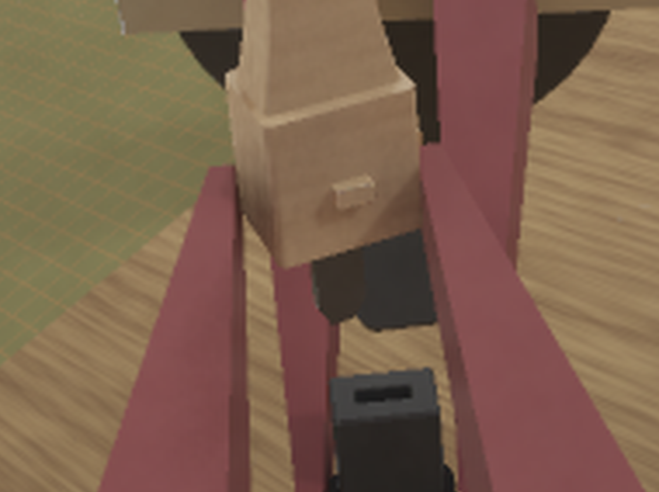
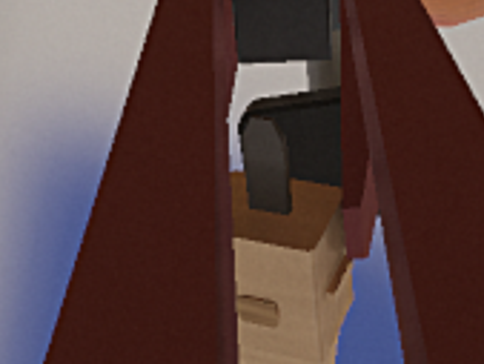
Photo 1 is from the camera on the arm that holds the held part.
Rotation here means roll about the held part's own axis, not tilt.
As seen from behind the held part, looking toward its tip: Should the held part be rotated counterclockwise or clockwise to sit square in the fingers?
clockwise
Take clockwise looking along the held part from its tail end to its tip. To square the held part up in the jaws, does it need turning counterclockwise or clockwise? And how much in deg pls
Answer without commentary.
clockwise, 19°
